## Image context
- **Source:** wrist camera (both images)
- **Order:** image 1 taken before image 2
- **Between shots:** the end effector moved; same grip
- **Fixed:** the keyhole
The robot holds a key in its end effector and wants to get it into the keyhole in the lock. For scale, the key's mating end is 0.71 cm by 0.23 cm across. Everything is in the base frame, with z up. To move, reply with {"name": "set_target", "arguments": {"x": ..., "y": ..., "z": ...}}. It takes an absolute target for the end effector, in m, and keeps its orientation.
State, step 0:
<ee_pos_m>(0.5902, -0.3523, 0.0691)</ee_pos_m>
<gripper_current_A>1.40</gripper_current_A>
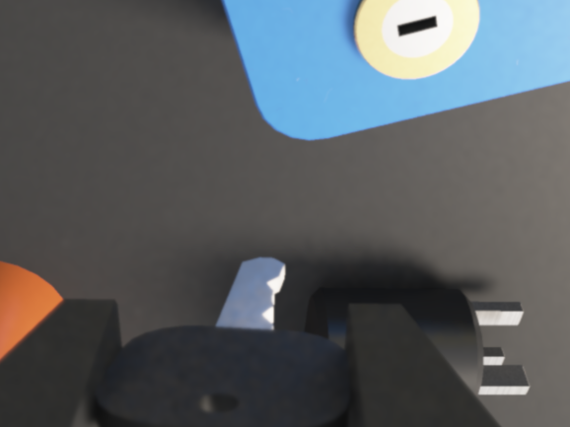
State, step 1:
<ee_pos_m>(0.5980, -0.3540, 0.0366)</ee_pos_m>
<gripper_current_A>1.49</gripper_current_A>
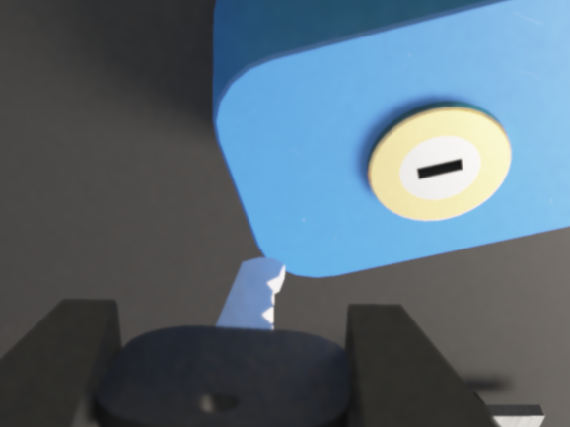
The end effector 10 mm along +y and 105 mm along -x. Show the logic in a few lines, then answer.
Now at (0.5980, -0.3540, 0.0366)
Move by (-0.1050, 0.0100, 0.0000)
x: 0.5980 - 0.1050 = 0.4930
y: -0.3540 + 0.0100 = -0.3440
z: 0.0366 + 0.0000 = 0.0366
Final answer: {"name": "set_target", "arguments": {"x": 0.4930, "y": -0.3440, "z": 0.0366}}
